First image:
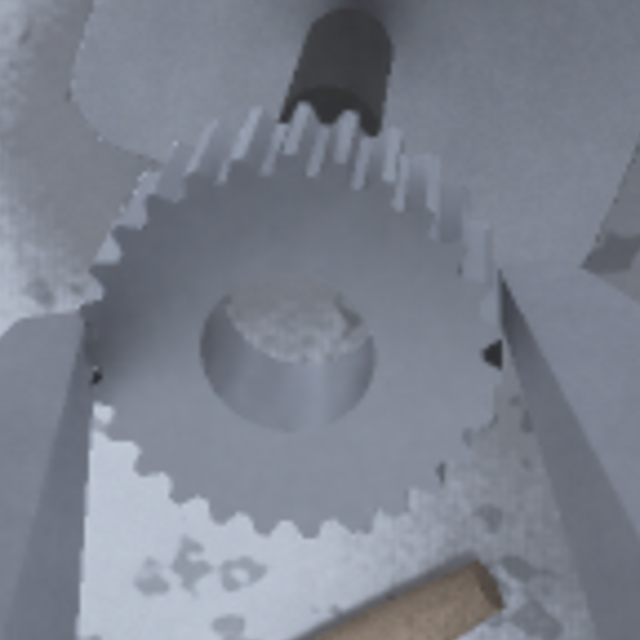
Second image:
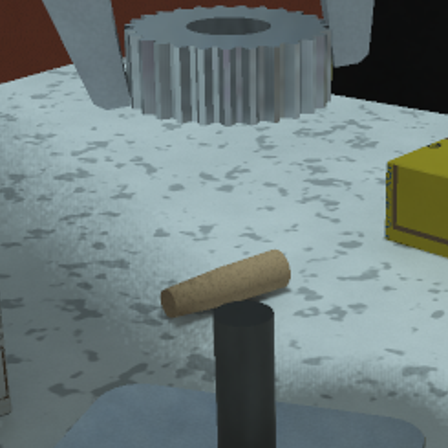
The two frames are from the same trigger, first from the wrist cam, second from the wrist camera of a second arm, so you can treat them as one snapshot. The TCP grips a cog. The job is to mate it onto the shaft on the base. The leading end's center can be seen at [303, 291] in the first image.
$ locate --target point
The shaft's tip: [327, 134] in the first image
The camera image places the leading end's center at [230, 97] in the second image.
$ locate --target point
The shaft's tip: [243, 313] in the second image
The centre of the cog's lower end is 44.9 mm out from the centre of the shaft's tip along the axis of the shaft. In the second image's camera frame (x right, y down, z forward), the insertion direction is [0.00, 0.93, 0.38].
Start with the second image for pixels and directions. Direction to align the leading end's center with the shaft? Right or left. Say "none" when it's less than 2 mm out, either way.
none
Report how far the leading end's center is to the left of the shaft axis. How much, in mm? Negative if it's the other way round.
1.3
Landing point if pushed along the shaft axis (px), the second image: [236, 313]
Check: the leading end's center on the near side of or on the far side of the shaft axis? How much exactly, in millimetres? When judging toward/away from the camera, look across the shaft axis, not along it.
Near side, 0.1 mm
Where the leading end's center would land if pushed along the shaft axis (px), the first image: [338, 134]
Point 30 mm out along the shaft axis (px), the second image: [239, 172]
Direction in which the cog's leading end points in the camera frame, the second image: [-0.01, 0.93, 0.38]
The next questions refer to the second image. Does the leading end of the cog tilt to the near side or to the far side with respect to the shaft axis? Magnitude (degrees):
0 degrees
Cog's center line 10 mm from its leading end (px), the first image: [291, 337]
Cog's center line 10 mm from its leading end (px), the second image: [229, 44]
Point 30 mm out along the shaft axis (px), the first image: [304, 231]
